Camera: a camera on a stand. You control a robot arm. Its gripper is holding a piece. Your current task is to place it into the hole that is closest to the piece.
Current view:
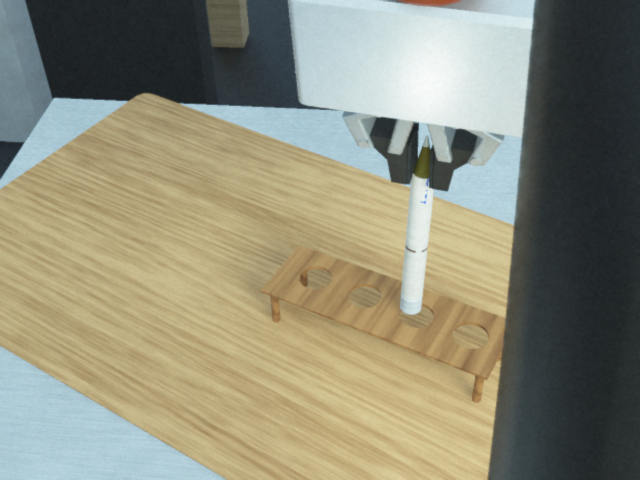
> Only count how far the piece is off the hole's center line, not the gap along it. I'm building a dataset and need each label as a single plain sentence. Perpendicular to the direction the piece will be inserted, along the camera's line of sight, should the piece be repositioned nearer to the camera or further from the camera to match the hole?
It should be repositioned nearer to the camera.
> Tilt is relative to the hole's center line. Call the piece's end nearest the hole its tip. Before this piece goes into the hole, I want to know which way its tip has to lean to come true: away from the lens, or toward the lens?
Away from the lens
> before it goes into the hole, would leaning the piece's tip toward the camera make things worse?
yes
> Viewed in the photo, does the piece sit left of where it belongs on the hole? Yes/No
Yes
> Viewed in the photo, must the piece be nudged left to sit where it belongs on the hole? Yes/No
No
